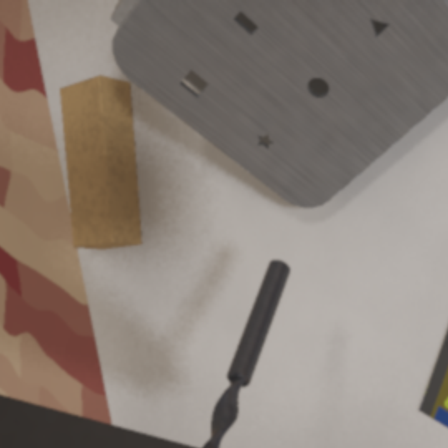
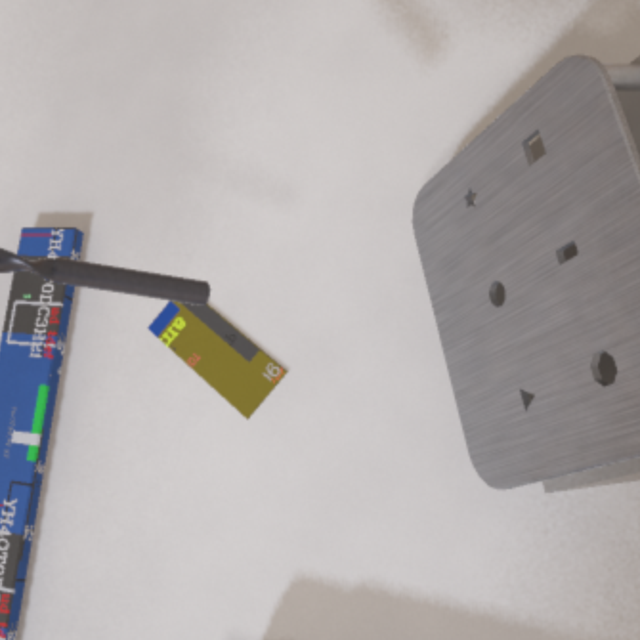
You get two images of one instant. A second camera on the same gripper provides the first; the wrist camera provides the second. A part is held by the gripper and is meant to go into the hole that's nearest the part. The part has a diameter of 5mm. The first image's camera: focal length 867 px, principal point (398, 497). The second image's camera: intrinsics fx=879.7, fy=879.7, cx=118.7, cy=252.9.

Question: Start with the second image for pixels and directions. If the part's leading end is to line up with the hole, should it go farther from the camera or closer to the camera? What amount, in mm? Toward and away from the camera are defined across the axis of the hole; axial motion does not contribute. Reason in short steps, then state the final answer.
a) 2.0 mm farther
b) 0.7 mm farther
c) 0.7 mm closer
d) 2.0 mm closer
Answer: The second image: leading end at (207, 294), hole at (497, 294)
The first image: leading end at (280, 266), hole at (318, 87)
Let g be the gap along the axis, d the offset away from the second image's camera, and s the offset downward in the second image
s ≈ -2.2 mm
In the second image it looks 53.3 mm out along the axis: 0.81 g + 0.58 d = 53.3
In the first image it looks -1.2 mm across the axis (right is positive): 0.65 d + 0.76 s = -1.2
Solving: g = 65.3 mm, d = 0.7 mm
Answer: c

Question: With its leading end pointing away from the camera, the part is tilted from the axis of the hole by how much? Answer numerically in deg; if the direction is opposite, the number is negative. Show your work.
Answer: If it were straight, the part would be seen about 72° from end-on
It's seen about 73° from end-on
Its tail end leans 73 - 72 = 1° farther from the camera, so its leading end points closer to the camera
Answer: -1

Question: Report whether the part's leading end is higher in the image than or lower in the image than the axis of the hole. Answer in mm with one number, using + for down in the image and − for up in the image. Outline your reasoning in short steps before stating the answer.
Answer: Leading end at (207, 294), hole at (497, 294)
Gap along the axis ≈ 64.9 mm
Pushed straight in, it lands at (494, 284)
Its miss has a component of 10.1 px up in the image
Scale that way ≈ 4.65 px/mm
Offset = 10.1 / 4.65 = 2.2 mm
Answer: -2.2
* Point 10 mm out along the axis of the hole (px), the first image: (314, 110)
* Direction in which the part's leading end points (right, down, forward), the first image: [0.22, -0.87, 0.45]
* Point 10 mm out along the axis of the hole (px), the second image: (455, 295)
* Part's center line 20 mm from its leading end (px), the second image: (110, 278)
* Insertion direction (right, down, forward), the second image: [0.98, -0.02, 0.21]
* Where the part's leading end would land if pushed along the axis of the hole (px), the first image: (312, 93)

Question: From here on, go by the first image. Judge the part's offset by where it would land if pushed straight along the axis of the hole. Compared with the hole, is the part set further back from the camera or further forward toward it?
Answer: Further back

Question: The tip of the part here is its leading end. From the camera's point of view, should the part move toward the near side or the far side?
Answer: Toward the near side.

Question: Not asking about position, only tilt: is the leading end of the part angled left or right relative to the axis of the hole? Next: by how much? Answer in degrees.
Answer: 8 degrees right
